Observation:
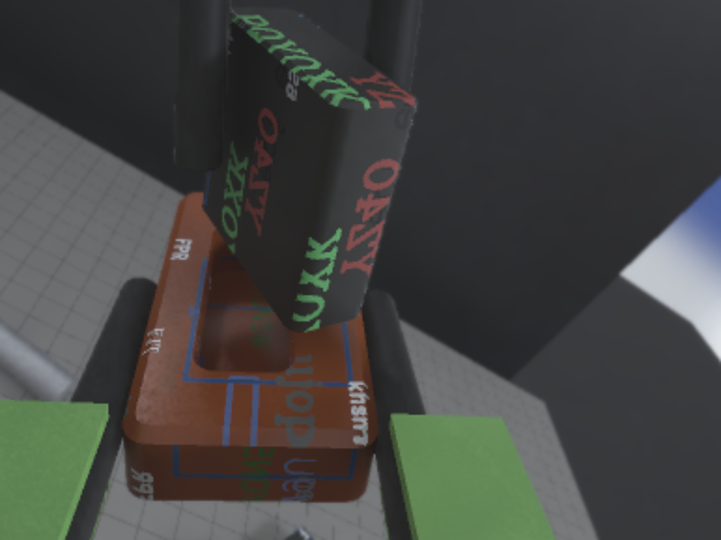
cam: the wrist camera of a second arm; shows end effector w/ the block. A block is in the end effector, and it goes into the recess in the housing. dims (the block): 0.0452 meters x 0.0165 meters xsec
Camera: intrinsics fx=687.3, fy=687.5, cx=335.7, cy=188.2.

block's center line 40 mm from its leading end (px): (307,77)
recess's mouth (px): (249,289)
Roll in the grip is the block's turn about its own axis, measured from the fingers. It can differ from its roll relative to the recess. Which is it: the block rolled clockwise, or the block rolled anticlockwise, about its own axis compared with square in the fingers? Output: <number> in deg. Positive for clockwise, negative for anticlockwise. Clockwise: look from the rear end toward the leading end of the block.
-27
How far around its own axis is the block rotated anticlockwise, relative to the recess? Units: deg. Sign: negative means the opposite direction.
+27
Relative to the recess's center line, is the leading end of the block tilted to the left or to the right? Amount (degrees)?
left, 5 deg
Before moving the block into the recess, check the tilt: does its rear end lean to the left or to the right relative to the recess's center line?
right
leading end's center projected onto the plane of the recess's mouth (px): (272,281)
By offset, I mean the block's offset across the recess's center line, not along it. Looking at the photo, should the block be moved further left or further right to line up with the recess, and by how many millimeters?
Further left, 4.8 mm
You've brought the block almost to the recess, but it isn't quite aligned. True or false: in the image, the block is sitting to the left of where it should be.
False
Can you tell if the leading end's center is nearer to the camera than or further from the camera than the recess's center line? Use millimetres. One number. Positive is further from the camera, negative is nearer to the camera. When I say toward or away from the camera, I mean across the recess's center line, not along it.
+2.8
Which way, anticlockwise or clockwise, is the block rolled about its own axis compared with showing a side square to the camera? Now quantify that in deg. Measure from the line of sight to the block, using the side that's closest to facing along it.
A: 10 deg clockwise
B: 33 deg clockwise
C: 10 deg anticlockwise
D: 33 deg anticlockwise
D
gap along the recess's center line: 6.3 mm
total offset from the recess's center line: 5.6 mm
